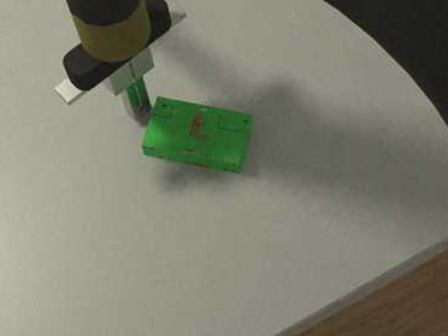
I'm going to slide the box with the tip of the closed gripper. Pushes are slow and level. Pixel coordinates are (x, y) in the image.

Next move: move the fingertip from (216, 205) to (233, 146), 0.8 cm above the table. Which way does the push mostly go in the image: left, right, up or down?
up

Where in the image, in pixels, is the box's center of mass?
(198, 134)

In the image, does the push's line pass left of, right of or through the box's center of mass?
Right of it

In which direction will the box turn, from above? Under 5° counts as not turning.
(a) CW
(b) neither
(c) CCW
c
